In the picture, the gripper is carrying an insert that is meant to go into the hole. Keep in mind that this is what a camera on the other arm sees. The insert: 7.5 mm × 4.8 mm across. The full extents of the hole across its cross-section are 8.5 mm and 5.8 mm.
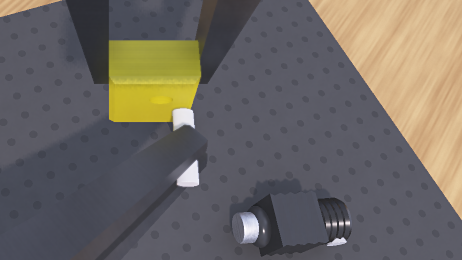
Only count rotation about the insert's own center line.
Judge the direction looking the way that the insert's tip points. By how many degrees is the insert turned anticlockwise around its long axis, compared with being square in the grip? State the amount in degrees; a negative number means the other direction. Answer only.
-14
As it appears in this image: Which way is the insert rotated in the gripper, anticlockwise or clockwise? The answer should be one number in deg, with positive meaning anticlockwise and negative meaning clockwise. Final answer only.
-14
